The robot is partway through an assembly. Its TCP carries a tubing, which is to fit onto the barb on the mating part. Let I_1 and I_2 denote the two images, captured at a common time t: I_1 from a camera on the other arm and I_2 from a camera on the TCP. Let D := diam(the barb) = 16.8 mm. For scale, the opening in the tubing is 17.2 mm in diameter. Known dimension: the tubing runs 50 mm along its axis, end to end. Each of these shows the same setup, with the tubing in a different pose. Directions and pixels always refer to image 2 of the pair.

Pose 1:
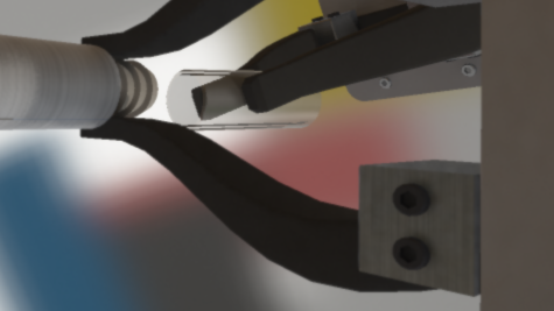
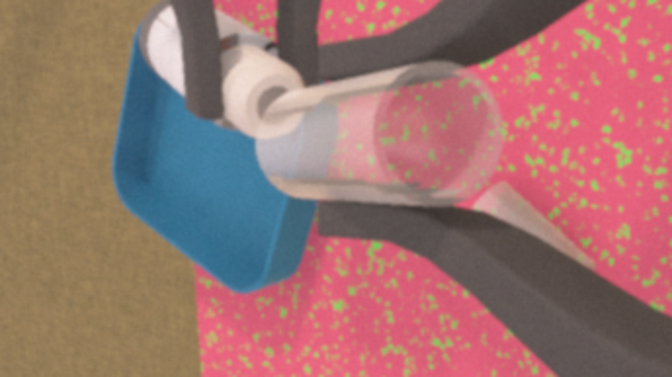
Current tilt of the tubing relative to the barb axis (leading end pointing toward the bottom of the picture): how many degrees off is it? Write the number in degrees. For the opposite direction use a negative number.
17

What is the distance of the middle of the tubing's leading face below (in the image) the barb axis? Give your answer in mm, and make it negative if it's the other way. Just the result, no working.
0.9

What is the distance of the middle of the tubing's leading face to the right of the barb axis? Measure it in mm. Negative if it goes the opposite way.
-2.6

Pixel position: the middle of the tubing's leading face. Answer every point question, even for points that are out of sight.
x=307, y=143

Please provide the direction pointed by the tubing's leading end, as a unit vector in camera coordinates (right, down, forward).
[-0.28, -0.01, 0.96]

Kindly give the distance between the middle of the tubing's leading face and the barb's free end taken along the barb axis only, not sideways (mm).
24.4 mm

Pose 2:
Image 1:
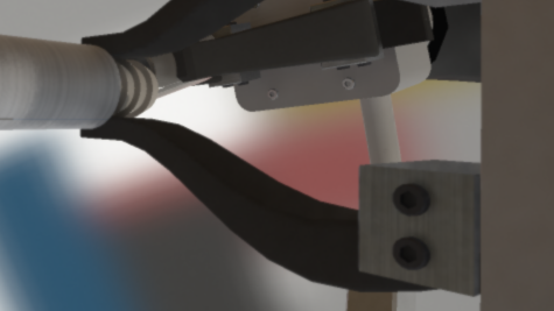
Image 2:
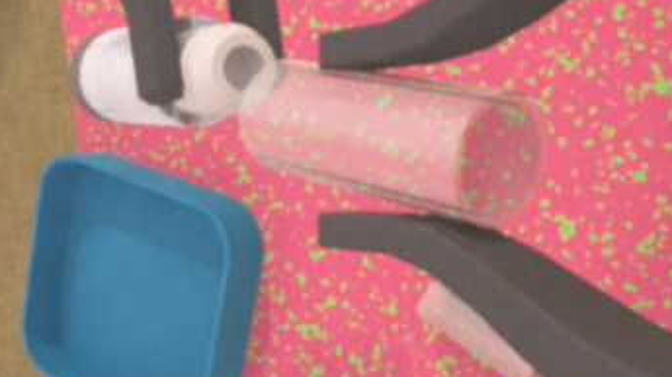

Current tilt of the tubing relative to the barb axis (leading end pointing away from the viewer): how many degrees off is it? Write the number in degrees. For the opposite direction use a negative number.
-12

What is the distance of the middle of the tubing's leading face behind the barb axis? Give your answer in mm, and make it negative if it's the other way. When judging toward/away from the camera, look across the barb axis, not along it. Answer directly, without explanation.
5.2

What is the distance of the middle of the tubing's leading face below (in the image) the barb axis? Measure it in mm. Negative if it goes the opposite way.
8.3

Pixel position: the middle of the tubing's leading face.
x=282, y=114

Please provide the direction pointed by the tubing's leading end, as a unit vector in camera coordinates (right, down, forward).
[-0.57, -0.18, 0.80]

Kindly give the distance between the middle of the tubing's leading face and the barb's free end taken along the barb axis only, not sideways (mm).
4.8 mm
